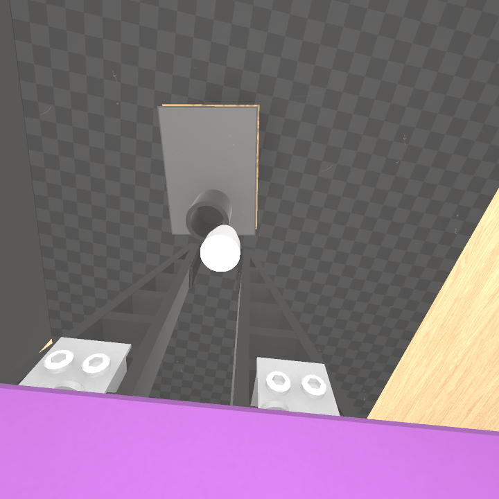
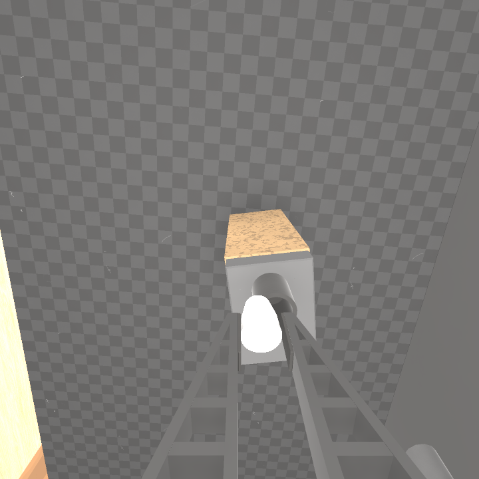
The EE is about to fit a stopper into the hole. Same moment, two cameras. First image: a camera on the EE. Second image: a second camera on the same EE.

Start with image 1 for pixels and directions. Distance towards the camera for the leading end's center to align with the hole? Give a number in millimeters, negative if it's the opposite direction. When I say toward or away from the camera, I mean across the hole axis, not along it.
3.4

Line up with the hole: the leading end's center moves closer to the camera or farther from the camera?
Closer

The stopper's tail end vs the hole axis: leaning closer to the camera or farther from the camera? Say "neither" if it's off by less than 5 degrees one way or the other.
neither

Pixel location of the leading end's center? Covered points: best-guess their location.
(224, 236)

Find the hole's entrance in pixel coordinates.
(207, 222)

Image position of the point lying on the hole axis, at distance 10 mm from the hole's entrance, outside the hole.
(204, 229)

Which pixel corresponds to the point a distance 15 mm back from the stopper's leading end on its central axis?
(221, 247)

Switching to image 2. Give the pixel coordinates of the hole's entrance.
(275, 312)

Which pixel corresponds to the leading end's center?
(257, 306)

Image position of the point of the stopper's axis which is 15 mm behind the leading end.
(259, 324)

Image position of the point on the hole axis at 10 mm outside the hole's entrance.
(278, 323)

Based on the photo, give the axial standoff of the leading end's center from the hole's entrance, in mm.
3.3

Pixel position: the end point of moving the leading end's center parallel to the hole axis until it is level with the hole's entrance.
(257, 302)

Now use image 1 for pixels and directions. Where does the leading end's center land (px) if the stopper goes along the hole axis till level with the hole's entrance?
(225, 234)
